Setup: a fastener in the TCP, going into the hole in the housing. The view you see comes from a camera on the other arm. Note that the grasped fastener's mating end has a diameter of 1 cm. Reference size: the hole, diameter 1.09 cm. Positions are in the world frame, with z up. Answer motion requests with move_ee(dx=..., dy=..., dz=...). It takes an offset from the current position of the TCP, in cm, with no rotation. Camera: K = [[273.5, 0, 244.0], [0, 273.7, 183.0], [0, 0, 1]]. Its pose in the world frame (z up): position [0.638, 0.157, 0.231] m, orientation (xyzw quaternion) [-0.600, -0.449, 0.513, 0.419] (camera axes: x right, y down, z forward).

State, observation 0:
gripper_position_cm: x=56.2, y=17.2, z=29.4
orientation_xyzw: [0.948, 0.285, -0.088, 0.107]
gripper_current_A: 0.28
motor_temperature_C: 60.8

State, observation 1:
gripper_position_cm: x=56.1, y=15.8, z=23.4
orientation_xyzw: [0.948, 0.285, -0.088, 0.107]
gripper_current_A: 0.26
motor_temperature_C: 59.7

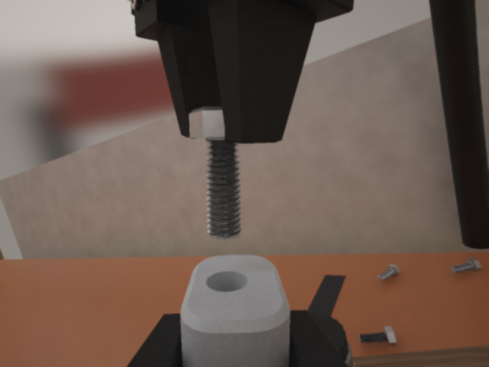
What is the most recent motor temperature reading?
59.7 C
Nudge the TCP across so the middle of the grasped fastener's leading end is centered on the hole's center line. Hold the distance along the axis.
move_ee(dx=0.9, dy=0.0, dz=0.0)
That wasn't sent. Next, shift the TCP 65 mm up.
move_ee(dx=0.0, dy=0.0, dz=6.5)
